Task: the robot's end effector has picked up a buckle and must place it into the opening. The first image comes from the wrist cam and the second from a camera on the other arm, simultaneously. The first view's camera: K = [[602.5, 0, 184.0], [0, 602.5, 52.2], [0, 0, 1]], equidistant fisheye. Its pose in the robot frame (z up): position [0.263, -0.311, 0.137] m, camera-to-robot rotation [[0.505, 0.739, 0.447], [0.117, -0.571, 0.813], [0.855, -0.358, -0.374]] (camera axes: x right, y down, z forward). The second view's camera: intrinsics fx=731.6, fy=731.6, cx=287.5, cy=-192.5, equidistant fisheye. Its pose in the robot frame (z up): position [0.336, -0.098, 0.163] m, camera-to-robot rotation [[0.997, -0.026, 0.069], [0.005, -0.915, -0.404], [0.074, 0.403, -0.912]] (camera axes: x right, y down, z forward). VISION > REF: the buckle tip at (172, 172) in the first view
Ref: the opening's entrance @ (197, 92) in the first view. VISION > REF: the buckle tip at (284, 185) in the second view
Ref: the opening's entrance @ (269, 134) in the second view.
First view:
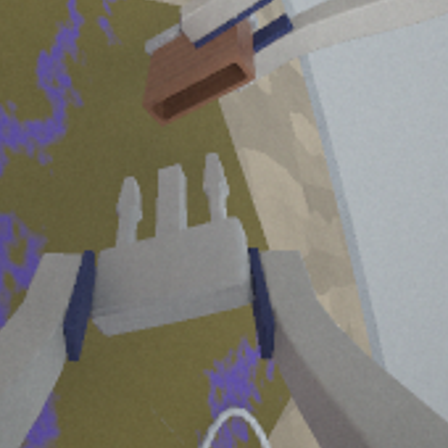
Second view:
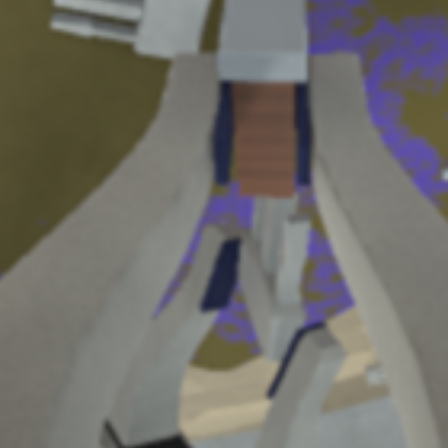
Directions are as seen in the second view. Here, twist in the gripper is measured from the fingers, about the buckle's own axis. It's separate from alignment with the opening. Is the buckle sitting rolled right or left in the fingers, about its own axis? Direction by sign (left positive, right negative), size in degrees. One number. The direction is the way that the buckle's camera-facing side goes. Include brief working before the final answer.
Across its leading end, its midline runs from (273, 186) to (294, 183)
Square in the fingers, that would run from (274, 188) to (293, 181)
So it's rolled about 18° left
=> 18
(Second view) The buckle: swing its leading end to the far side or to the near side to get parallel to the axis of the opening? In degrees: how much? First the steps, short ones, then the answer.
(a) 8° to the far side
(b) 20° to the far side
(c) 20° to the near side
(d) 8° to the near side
Leading end at (284, 185)
30 mm back along its center line: (270, 282)
If it were straight, that would be at (284, 268)
The difference has a component of 15.1 px to the near side
At about 3.56 px/mm, that's 15.1 / 3.56 = 4.2 mm
Its back end leans asin(4.2 / 30) = 8° that way, so its leading end points to the far side
=> d
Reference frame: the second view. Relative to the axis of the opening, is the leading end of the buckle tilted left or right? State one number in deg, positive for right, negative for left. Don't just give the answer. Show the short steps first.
Leading end at (284, 185)
30 mm back along its center line: (270, 282)
If it were straight, that would be at (284, 268)
The difference has a component of 14.3 px left
At about 4.58 px/mm, that's 14.3 / 4.58 = 3.1 mm
Its back end leans asin(3.1 / 30) = 6° that way, so its leading end points right
=> 6
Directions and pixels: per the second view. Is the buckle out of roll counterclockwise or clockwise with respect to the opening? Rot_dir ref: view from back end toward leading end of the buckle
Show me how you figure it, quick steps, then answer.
Across its leading end, its midline runs from (273, 186) to (294, 183)
Matched to the opening, that would run from (272, 184) to (295, 185)
So it's rolled about 16° clockwise
=> Clockwise
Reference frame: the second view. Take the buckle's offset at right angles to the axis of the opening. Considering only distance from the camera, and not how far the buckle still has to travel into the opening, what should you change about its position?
Move it closer to the camera
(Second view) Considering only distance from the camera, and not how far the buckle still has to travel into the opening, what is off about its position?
It is too far from the camera
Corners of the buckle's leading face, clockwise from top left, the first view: (123, 178), (215, 151), (221, 166), (130, 192)
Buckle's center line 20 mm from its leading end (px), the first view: (171, 229)
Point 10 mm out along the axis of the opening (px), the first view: (196, 118)
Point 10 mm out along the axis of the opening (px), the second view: (269, 172)
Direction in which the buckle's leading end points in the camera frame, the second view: [0.10, -0.98, -0.19]
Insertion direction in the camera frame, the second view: [0.00, -0.94, -0.34]
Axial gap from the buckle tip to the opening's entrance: 22.4 mm
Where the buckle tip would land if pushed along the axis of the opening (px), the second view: (283, 104)
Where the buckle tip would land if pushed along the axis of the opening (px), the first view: (178, 112)
